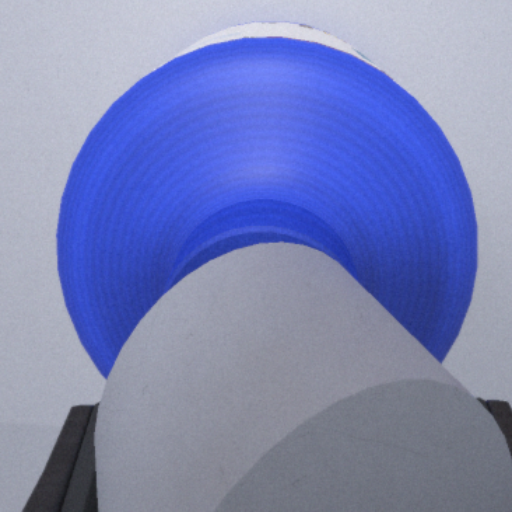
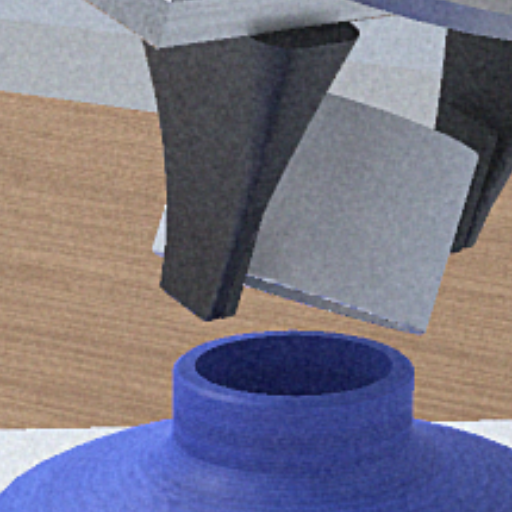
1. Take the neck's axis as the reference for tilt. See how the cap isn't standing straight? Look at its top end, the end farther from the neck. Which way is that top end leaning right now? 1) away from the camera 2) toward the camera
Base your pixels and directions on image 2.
1
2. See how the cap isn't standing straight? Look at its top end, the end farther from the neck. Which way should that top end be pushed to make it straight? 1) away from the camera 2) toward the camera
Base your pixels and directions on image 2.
2
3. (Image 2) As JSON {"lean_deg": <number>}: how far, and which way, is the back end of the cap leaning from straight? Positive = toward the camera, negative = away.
{"lean_deg": -18}
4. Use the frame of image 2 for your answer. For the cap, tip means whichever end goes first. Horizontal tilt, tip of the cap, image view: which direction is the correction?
Right
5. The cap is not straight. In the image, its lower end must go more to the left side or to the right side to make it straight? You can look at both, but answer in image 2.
right
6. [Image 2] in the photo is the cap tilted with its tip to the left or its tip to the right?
left
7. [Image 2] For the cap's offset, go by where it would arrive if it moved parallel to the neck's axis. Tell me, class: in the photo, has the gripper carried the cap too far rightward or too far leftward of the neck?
It has carried it too far leftward.
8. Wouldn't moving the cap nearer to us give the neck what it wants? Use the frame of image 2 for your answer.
No
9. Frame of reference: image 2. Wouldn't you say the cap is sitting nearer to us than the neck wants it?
Yes
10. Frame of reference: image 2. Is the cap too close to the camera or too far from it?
Too close
